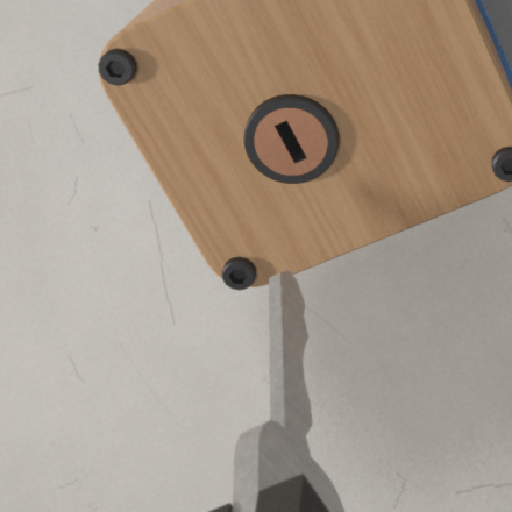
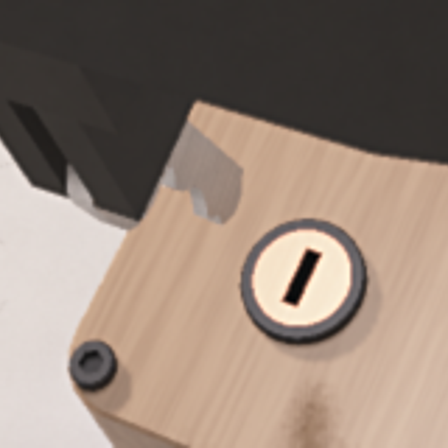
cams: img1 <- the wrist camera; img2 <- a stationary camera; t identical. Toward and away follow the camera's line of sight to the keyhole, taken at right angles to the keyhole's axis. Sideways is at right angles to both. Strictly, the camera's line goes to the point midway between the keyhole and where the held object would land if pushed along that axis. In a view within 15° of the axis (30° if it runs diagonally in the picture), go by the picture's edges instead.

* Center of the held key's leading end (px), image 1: (287, 277)
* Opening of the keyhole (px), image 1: (290, 142)
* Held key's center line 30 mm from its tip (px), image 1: (294, 458)
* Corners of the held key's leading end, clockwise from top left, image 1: (277, 275), (289, 270), (297, 280), (285, 285)
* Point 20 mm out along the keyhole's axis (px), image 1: (276, 190)
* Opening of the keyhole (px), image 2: (302, 277)
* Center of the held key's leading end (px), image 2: (231, 201)
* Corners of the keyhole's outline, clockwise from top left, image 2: (306, 247), (323, 253), (297, 308), (280, 301)
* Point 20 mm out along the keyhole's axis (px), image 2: (273, 214)
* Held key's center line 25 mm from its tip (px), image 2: (174, 155)
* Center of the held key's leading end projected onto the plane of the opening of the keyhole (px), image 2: (289, 322)
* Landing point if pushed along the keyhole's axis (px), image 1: (311, 168)

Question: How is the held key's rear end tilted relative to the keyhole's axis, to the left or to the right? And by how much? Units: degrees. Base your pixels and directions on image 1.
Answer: Right, 10 deg

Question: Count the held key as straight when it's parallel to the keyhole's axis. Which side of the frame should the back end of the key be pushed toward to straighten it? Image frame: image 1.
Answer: Left

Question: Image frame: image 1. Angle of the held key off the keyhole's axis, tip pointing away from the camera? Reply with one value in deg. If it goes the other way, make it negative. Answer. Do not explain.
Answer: -8

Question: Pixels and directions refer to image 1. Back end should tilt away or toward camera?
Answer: toward

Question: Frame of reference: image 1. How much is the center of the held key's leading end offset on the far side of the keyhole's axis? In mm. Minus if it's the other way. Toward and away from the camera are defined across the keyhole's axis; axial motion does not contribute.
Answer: 4

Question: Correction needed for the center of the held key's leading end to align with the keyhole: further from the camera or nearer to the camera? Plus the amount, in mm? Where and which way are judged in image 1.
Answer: Nearer, 4 mm

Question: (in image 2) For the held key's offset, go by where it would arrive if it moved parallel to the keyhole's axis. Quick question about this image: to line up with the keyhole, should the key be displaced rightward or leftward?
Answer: It should be displaced rightward.

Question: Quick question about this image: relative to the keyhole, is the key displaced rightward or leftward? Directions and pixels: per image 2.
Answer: It's displaced leftward.
